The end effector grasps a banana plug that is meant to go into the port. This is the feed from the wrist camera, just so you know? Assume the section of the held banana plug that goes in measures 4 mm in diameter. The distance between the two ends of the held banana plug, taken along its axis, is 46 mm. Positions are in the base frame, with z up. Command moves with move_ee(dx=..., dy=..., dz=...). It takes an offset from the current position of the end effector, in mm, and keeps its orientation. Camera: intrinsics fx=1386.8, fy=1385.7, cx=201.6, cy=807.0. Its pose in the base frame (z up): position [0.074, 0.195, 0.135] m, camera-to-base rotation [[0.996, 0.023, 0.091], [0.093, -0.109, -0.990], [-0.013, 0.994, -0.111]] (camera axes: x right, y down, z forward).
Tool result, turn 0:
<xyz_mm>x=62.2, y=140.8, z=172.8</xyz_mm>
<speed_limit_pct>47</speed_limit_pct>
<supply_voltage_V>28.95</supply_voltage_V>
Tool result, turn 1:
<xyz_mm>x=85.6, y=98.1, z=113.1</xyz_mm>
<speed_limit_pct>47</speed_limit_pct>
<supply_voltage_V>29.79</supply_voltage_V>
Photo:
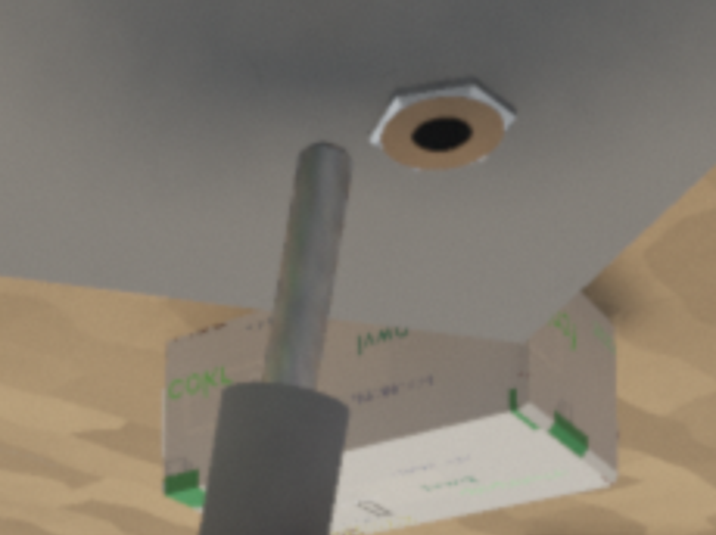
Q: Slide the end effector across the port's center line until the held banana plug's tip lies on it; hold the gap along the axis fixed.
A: move_ee(dx=9.1, dy=-2.9, dz=0.0)
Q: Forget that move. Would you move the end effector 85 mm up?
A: move_ee(dx=0.0, dy=0.0, dz=85.0)
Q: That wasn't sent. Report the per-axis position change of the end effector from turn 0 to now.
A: x=23.4, y=-42.7, z=-59.7
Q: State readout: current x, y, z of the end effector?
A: x=85.6, y=98.1, z=113.1
